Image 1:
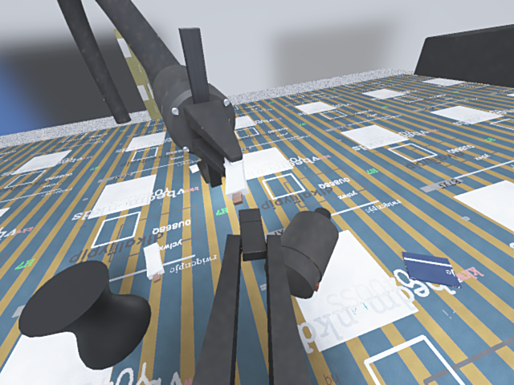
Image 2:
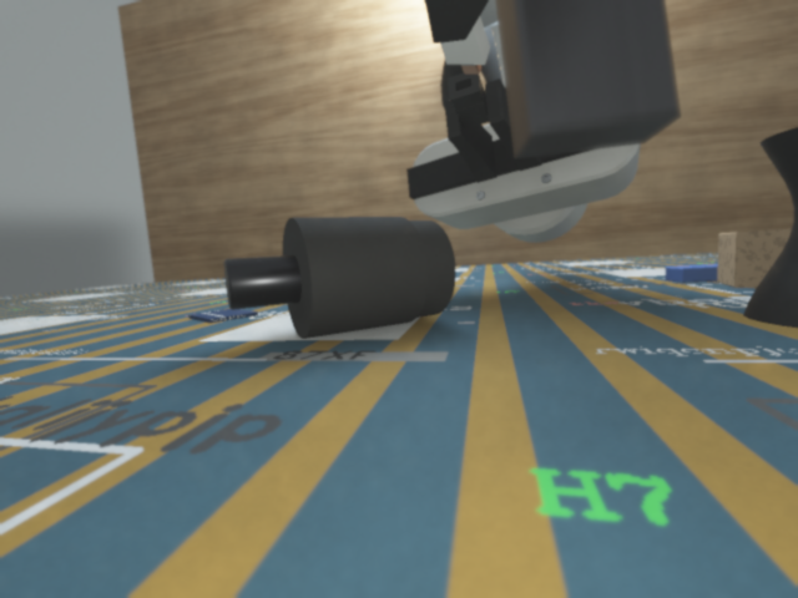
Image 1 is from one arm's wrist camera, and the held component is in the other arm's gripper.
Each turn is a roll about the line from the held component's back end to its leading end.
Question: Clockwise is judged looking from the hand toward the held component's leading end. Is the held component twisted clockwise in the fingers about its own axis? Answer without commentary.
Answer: yes
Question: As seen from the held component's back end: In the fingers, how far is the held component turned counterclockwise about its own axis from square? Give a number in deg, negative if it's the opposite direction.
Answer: -22
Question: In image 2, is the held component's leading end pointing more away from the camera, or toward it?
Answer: away
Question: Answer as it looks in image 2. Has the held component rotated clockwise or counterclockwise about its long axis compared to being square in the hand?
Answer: clockwise
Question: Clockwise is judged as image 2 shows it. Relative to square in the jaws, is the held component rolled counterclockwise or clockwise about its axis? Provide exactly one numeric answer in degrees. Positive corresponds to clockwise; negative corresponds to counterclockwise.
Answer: 22
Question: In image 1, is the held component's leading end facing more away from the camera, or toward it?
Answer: toward
